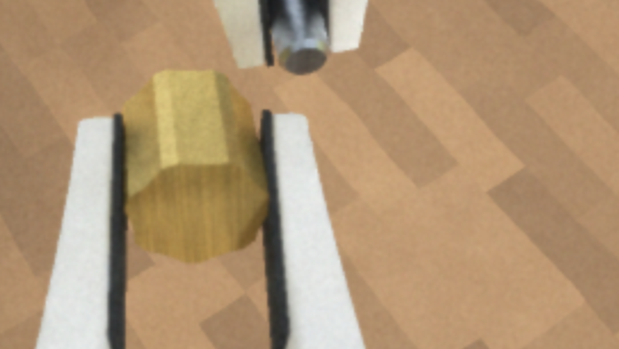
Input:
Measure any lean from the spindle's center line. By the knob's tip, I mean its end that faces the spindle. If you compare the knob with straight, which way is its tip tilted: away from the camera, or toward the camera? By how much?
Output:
Away from the camera, 14 degrees
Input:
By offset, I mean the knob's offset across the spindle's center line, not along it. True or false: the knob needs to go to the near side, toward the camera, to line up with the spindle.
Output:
True
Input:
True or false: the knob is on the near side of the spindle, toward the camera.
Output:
False
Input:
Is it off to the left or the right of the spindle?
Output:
left
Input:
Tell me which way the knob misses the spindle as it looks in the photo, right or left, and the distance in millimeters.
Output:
Left, 18 millimeters
